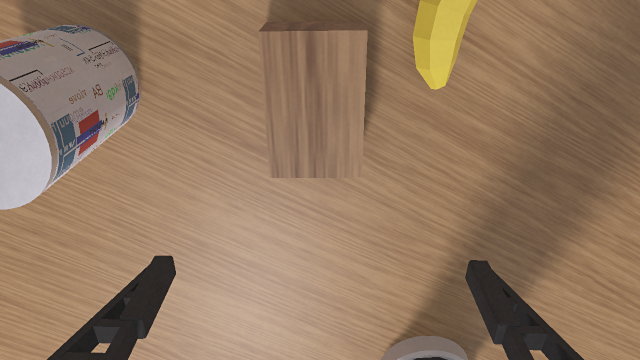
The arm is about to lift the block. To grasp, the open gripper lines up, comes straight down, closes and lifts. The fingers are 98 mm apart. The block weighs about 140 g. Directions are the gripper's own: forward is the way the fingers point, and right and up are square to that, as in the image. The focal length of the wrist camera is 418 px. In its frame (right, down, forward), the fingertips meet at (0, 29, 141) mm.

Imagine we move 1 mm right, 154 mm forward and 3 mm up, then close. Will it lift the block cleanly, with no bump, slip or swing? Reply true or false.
true
